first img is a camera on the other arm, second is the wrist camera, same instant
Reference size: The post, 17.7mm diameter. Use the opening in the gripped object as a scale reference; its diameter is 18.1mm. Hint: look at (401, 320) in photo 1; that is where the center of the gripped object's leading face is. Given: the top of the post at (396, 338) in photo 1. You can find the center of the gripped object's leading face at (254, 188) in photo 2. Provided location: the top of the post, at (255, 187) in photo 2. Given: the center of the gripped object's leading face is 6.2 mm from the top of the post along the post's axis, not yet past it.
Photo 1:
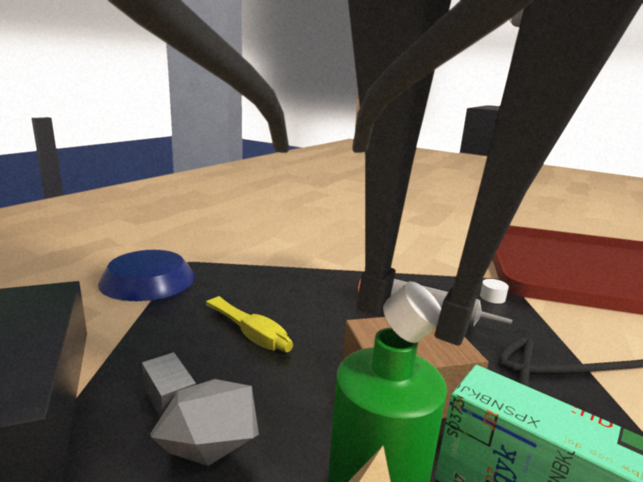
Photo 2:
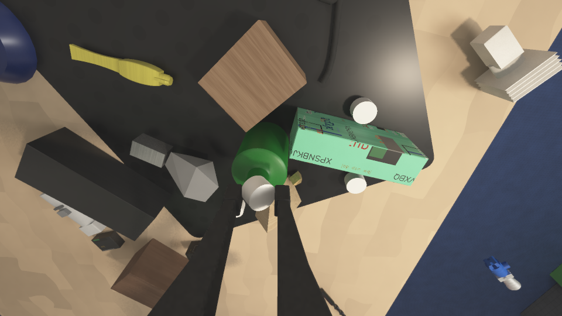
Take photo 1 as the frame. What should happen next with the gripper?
Swing the gripped object's rear end 36° left and 7° away from the camera, pivoting on its leading end. Shift the gripped object 1.2 mm left and 4.3 mm toward the camera. Then push it straight on.

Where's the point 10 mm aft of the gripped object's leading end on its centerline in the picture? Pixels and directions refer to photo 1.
(418, 307)

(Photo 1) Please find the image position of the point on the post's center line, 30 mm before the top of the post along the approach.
(405, 272)

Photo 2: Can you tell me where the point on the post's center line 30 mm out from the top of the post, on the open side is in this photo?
(248, 216)

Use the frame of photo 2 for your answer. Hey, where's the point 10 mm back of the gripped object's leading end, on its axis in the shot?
(260, 195)

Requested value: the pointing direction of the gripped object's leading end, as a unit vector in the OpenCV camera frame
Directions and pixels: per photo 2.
[-0.55, -0.40, 0.73]

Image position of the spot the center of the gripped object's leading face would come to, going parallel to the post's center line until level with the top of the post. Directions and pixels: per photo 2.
(255, 183)

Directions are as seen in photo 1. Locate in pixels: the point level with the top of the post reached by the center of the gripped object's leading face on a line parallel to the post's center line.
(400, 333)
